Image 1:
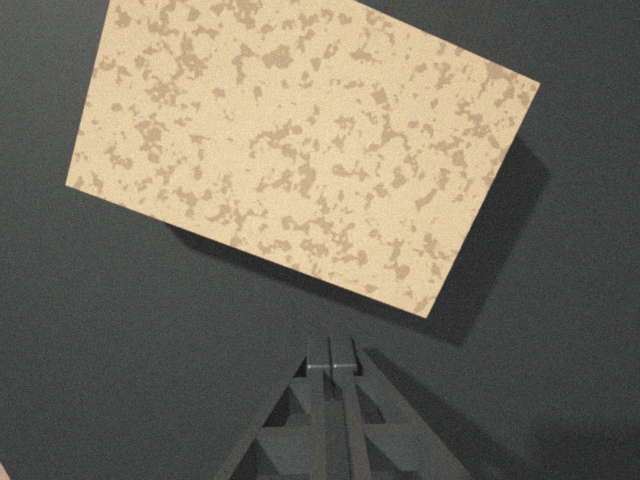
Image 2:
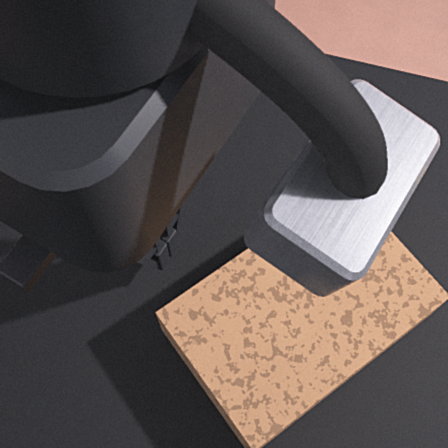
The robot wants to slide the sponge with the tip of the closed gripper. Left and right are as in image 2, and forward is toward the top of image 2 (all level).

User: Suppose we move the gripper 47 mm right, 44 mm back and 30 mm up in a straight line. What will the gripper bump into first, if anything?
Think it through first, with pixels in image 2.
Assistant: Path of the gripper's tip: [160, 252] to [273, 332]
Height above the table: 14 mm to 45 mm
After 21 mm, a finger hits the sponge at [188, 290].
Answer: The sponge
